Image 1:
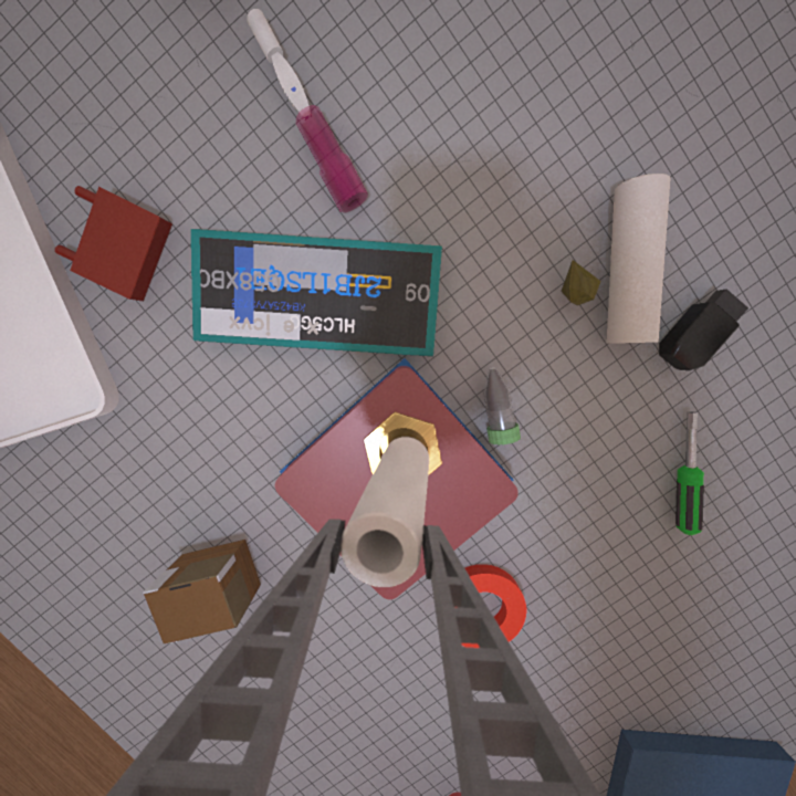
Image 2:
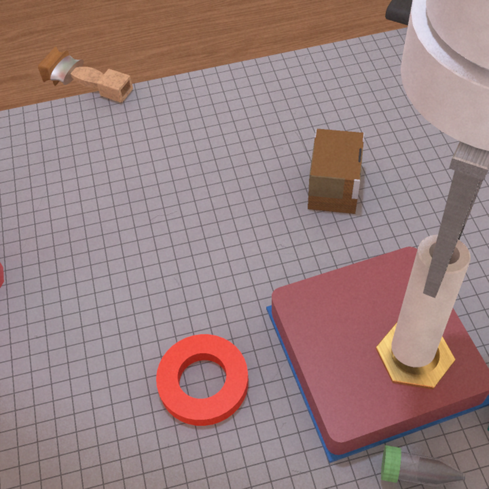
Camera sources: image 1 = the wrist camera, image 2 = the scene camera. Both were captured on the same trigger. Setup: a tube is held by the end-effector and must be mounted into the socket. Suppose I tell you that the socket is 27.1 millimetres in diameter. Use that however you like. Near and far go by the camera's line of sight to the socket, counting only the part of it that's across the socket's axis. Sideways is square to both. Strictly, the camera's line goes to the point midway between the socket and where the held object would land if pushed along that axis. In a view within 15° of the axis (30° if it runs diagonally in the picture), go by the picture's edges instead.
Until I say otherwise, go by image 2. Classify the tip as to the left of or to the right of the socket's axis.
Left
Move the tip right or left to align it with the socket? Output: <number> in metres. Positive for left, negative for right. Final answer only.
-0.002
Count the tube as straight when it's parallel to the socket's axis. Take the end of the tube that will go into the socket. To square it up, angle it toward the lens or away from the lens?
Away from the lens
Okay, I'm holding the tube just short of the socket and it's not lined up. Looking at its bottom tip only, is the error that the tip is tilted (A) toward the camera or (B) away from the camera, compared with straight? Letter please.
A
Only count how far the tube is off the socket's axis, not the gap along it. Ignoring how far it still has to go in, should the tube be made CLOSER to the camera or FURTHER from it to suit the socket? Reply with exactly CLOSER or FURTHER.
FURTHER
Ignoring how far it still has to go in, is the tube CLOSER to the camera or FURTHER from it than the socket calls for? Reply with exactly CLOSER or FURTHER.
CLOSER
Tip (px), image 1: (406, 459)
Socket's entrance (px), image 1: (403, 452)
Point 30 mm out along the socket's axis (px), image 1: (404, 471)
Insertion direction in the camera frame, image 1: [0.00, -0.15, 0.99]
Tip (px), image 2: (413, 348)
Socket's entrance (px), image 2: (415, 352)
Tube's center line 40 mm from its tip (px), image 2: (427, 306)
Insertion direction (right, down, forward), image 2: [0.04, 0.56, 0.83]
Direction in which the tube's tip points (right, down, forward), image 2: [0.01, 0.65, 0.76]
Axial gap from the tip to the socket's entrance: 0.007 m
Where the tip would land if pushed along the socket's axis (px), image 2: (411, 353)
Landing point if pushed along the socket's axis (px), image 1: (405, 455)
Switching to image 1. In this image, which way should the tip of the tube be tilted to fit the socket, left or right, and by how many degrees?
Left, 6.9 degrees
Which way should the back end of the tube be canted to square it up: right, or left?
It should be canted right.
